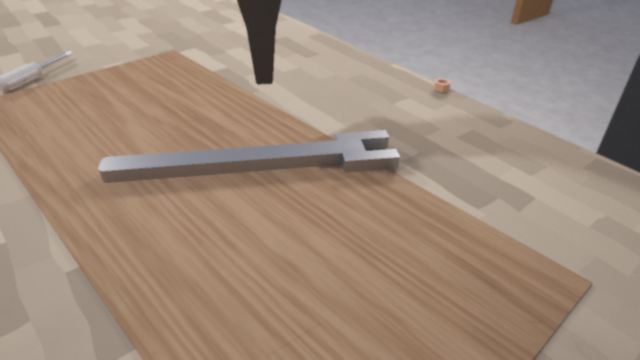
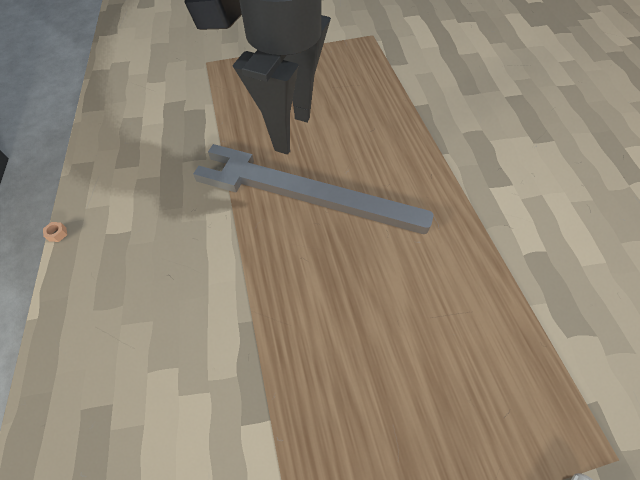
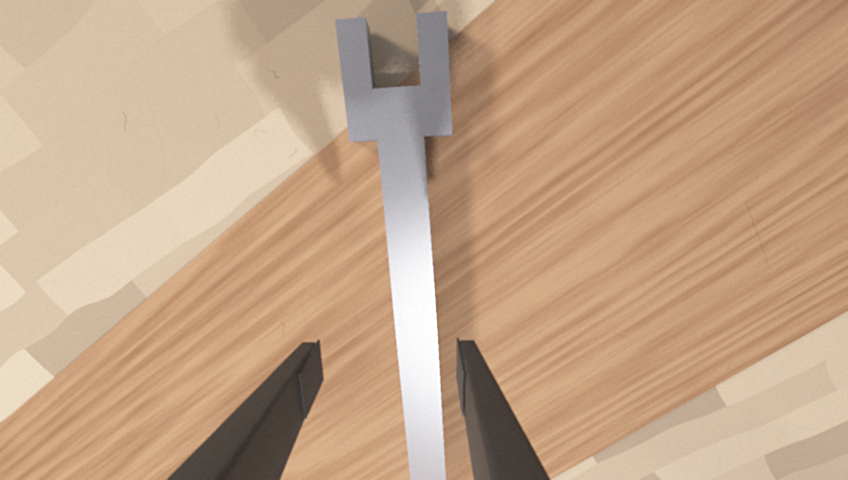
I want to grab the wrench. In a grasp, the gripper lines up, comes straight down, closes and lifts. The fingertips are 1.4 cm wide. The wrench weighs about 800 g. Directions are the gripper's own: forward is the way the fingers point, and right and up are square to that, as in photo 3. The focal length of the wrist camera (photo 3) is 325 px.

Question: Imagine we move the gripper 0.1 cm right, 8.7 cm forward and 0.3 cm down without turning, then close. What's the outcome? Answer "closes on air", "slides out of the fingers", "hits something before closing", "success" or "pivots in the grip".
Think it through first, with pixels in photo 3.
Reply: Open fingertips: [370, 272] and [443, 271]
Their height above the table: 0.7 cm
Way in: clear.
The fingers overlap it by 0.7 cm from their tips.
Width at the pads: 2.3 cm
Once gripped, the pads press on it head-on.
Weight: about 800 g
Center of mass: [412, 272], 0.0 cm horizontally from the middle of where it's gripped
The pads can hold that.
Answer: success

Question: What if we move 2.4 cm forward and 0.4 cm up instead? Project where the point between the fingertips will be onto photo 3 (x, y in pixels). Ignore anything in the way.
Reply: [395, 310]

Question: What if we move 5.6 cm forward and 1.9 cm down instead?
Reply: [402, 324]
